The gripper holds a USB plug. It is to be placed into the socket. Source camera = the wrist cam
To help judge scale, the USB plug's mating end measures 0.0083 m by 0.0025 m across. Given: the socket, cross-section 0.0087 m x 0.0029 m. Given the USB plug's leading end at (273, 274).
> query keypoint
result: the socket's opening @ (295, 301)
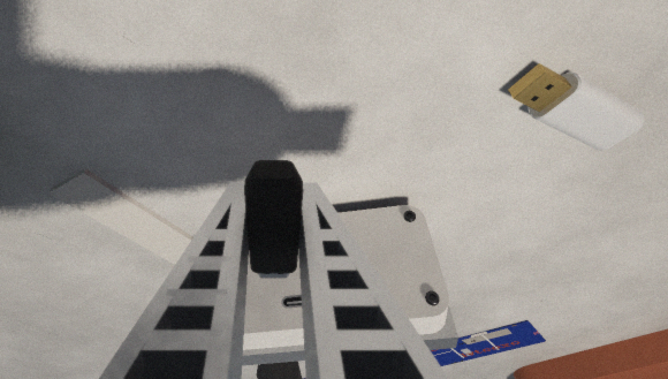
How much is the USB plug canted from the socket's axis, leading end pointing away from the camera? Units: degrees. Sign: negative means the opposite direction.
+6.5

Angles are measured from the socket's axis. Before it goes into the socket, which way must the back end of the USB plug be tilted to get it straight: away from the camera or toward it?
The back end must be tilted 6.5° away from the camera.

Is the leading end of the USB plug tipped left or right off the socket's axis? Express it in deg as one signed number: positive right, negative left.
-8.6

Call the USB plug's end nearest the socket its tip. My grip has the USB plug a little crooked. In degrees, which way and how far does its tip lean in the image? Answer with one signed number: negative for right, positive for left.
8.6°

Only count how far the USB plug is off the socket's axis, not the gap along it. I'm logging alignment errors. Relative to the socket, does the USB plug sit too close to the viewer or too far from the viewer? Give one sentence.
It sits too close to the viewer.

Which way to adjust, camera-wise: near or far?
Far.

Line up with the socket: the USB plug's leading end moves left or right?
Right

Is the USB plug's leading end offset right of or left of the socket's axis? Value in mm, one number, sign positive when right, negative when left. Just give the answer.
-3.6

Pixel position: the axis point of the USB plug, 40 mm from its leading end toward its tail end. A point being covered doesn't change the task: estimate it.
(273, 191)

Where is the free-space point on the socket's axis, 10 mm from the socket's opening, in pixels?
(291, 287)

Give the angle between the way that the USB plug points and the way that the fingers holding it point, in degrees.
69.2°

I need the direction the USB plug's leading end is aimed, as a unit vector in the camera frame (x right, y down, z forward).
[0.00, 0.70, 0.72]

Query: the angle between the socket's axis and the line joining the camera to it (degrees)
25.0°

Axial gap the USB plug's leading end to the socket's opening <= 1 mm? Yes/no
No

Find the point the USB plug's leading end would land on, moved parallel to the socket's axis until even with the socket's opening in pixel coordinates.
(295, 333)

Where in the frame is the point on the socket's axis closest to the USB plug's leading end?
(275, 238)
